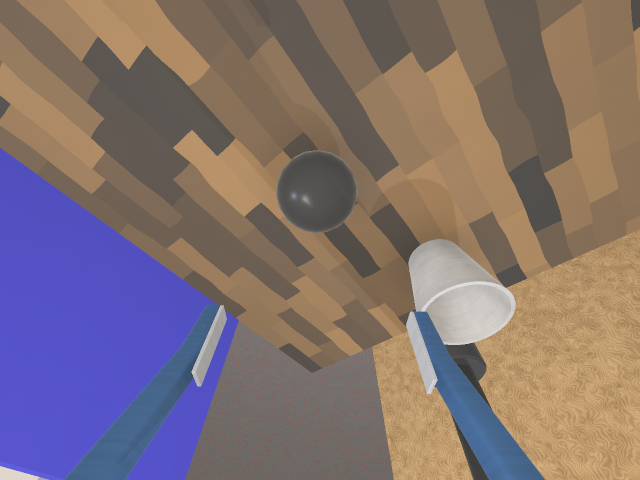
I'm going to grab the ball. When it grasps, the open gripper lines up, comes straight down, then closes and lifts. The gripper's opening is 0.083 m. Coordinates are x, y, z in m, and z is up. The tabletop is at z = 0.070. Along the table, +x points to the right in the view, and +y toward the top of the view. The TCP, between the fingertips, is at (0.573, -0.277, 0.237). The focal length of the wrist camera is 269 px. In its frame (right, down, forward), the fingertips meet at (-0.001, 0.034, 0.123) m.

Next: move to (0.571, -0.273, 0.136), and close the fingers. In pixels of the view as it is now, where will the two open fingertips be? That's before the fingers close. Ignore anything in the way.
(263, 205) and (371, 209)

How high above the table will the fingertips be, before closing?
0.066 m

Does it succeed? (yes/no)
no
